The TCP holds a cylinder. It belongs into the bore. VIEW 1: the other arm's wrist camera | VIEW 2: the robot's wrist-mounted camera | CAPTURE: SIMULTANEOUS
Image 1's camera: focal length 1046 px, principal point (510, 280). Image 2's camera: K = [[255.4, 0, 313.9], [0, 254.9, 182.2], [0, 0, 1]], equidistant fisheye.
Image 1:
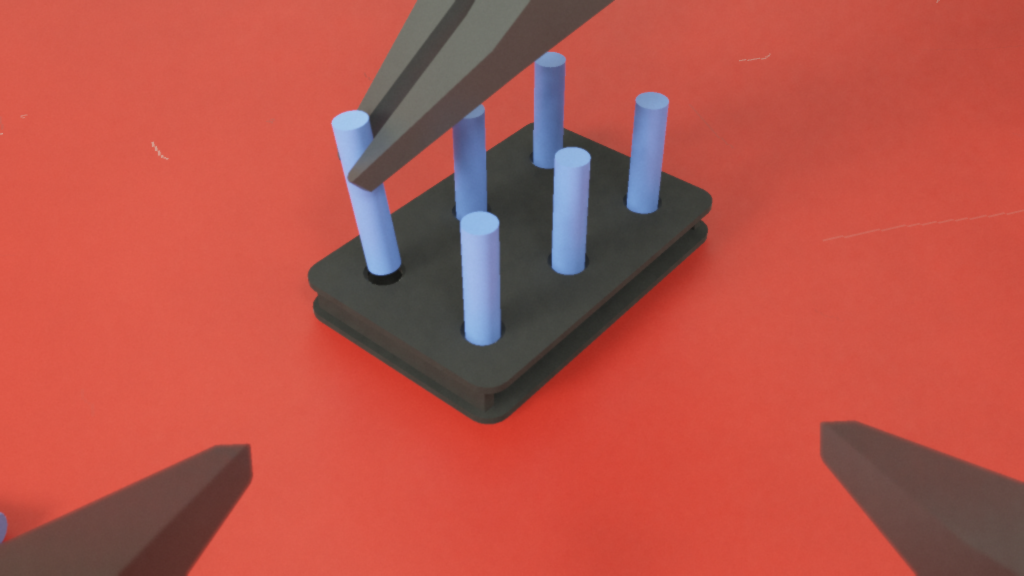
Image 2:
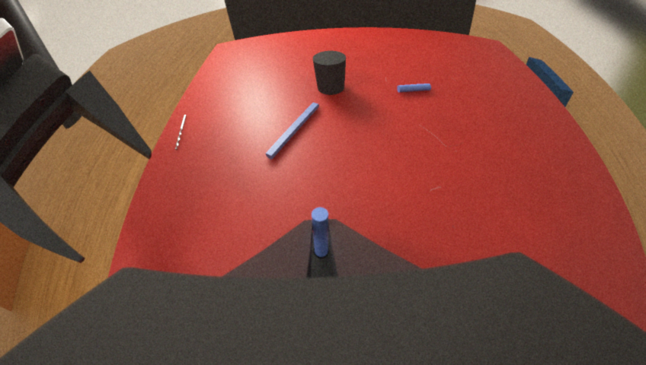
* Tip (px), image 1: (384, 264)
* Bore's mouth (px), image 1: (384, 271)
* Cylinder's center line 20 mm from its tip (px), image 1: (367, 192)
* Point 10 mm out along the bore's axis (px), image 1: (380, 237)
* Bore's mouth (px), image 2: (321, 251)
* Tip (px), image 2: (321, 250)
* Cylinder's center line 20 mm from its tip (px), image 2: (320, 233)
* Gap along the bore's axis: 2.2 mm
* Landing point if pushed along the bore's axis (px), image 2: (321, 252)
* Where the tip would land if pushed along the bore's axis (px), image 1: (385, 271)
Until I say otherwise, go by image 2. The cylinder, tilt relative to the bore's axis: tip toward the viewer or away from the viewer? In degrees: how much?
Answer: Toward, 5°
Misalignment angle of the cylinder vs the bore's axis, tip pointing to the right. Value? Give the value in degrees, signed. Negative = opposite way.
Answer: -3
